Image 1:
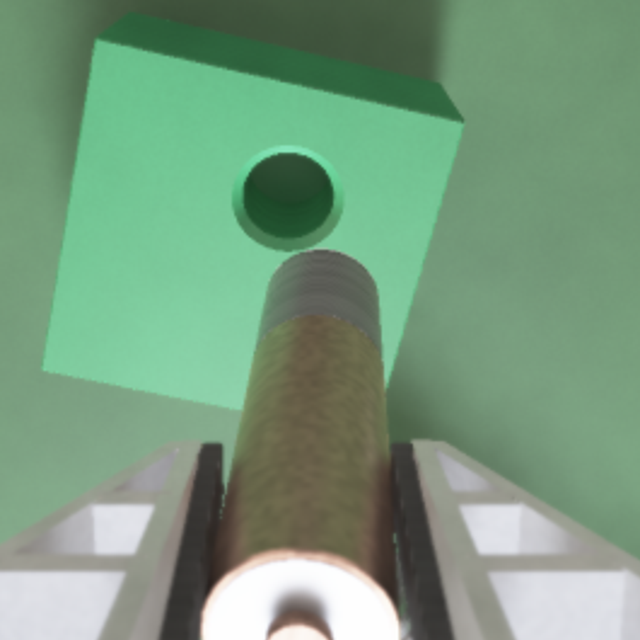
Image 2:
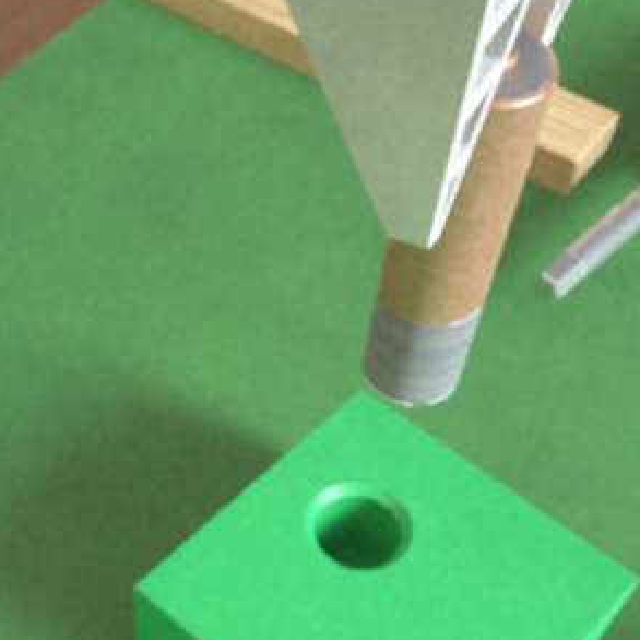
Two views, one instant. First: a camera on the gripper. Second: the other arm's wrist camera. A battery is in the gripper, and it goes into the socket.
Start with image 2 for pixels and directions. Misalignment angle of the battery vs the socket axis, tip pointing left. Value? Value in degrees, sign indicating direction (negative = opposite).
0
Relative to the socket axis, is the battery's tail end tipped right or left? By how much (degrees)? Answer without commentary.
0°
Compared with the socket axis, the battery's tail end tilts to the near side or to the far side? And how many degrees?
near side, 3°
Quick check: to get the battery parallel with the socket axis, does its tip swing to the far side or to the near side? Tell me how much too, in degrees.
near side, 3°
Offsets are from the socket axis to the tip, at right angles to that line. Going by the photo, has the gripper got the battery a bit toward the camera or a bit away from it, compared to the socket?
A bit away from the camera, 4.8 mm.
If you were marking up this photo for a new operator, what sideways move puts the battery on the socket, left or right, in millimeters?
Left, 1.4 mm
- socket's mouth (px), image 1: x=288, y=199
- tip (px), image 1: x=322, y=299
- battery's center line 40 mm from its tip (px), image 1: x=306, y=532
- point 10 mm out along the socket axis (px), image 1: x=286, y=222
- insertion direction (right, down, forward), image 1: [0.00, -0.28, 0.96]
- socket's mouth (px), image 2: x=358, y=525
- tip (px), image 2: x=410, y=368
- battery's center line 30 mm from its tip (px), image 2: x=452, y=207
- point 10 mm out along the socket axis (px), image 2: x=367, y=491
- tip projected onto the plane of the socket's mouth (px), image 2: x=372, y=505
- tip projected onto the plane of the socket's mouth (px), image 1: x=318, y=201
